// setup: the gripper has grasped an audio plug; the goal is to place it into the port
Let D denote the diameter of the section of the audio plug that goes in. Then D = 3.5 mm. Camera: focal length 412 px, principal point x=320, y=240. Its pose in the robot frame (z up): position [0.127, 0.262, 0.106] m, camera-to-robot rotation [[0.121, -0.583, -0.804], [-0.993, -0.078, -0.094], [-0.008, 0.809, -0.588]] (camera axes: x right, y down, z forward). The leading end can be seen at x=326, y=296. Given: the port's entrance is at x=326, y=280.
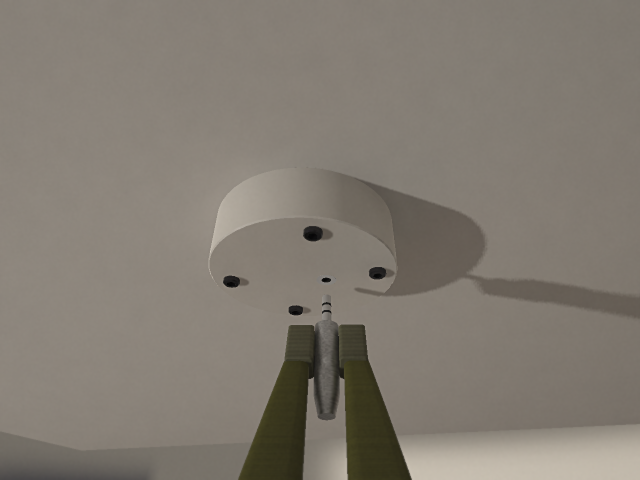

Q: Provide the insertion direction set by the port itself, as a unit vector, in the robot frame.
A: [0.00, 0.00, -1.00]
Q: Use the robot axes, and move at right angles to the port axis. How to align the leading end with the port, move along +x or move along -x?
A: +x
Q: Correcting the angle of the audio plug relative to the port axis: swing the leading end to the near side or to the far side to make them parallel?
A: near side
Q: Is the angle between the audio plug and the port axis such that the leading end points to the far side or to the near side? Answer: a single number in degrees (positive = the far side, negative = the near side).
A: +8.7
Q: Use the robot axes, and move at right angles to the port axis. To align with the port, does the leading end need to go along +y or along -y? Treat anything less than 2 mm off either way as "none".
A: none
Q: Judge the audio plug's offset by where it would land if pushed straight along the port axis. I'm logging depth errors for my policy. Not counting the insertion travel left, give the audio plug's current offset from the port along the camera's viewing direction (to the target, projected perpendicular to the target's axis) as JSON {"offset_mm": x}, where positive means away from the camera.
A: {"offset_mm": 1.7}
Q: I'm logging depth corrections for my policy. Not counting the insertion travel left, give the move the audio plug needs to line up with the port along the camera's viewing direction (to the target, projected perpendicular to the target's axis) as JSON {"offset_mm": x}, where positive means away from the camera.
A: {"offset_mm": -1.7}
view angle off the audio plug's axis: 53.0°
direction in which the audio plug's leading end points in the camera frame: [0.01, -0.71, 0.70]
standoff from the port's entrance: 6.4 mm
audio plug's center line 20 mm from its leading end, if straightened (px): x=326, y=344
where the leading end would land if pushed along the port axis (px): x=326, y=282
